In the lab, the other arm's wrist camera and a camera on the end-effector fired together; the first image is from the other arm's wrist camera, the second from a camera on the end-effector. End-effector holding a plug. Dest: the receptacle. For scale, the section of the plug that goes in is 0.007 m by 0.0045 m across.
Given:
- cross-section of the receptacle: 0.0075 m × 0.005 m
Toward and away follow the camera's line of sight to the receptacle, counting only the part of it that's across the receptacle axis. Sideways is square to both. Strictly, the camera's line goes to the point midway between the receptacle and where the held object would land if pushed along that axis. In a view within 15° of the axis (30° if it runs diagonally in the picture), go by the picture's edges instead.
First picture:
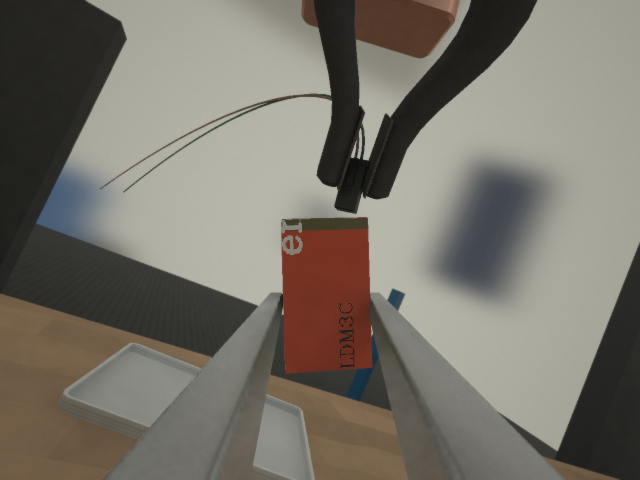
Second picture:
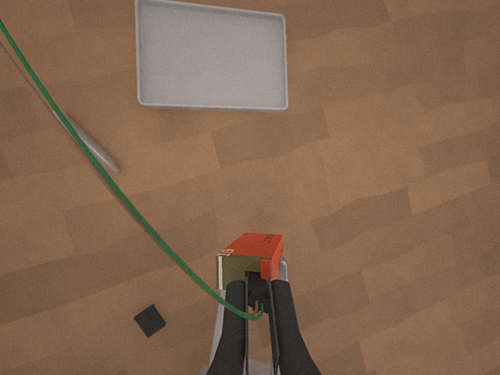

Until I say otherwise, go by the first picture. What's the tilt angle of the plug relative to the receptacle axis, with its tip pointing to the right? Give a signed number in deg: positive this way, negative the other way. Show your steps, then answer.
Tip at (345, 210)
10 mm back along its center line: (352, 182)
If it were straight, that would be at (344, 180)
The difference has a component of 8.2 px to the right
At about 3.02 px/mm, that's 8.2 / 3.02 = 2.7 mm
Its back end leans asin(2.7 / 10) = 16° that way, so its tip points to the left
Final answer: -16
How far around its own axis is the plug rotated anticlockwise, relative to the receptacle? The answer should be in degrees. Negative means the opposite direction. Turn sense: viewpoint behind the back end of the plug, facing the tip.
-23
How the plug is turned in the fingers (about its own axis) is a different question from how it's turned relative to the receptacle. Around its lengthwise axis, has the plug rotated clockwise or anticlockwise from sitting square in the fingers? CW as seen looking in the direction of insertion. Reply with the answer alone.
clockwise
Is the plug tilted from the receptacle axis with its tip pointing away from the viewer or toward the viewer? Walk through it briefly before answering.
Tip at (345, 210)
10 mm back along its center line: (352, 182)
If it were straight, that would be at (344, 180)
The difference has a component of 0.5 px away from the viewer
At about 0.48 px/mm, that's 0.5 / 0.48 = 1.0 mm
Its back end leans asin(1.0 / 10) = 6° that way, so its tip points toward the viewer
Final answer: toward
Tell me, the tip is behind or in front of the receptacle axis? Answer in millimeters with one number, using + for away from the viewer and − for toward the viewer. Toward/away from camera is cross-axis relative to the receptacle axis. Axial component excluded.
-0.1
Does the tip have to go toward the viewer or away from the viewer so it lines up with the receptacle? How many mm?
away, 0.1 mm
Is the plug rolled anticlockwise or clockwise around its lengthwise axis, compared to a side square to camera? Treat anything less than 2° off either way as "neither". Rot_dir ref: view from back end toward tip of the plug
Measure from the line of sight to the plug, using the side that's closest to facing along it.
clockwise
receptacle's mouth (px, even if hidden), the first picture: (337, 219)
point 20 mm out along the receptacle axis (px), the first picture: (335, 158)
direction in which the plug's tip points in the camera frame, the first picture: [-0.25, 0.96, -0.08]
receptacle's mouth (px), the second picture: (252, 276)
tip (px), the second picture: (257, 281)
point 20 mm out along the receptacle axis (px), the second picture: (238, 301)
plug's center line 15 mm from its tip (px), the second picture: (258, 299)
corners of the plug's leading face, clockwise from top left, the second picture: (251, 273), (266, 279), (262, 289), (247, 283)
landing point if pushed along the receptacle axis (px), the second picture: (258, 278)
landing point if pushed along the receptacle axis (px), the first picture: (345, 218)
